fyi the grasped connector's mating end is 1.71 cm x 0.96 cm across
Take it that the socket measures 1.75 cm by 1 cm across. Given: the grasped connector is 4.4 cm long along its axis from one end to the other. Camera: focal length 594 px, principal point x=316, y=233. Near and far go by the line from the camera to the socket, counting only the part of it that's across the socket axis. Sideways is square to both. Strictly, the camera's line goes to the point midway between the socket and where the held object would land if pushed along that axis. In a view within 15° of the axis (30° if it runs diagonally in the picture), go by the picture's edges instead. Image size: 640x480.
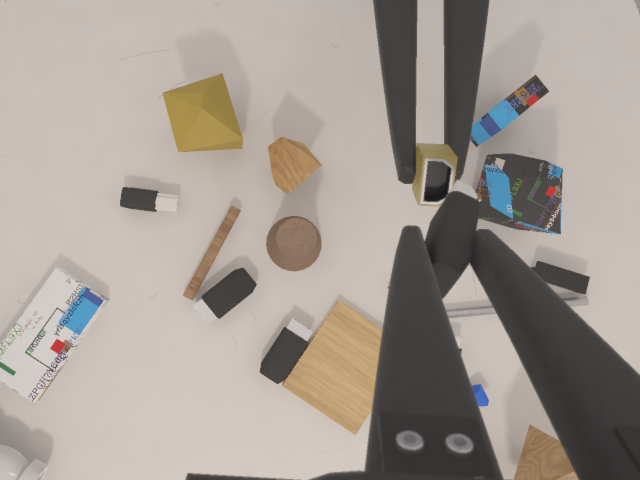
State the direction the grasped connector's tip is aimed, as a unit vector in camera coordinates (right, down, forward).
[0.32, -0.62, 0.72]
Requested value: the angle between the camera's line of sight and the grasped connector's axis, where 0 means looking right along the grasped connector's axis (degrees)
37
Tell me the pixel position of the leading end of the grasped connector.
x=458, y=201
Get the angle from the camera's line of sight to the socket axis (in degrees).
19
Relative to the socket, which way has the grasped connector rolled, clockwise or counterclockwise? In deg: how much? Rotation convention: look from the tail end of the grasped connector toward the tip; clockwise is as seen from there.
19° clockwise
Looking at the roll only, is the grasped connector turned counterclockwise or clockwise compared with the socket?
clockwise
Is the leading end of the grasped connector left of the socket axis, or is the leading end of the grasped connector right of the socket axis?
right
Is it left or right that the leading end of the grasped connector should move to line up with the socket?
left
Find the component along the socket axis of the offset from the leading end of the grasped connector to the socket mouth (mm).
26.2
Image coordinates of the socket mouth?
x=437, y=182
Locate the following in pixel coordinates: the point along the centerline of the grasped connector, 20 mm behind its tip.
x=449, y=234
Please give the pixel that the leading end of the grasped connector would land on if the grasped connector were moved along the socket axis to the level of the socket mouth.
x=446, y=181
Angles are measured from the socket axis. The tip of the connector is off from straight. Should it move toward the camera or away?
away
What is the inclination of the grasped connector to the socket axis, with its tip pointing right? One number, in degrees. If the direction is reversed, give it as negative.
24
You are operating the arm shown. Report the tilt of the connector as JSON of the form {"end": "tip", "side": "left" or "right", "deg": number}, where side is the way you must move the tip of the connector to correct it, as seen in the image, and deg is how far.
{"end": "tip", "side": "left", "deg": 24}
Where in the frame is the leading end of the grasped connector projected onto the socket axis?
x=448, y=202
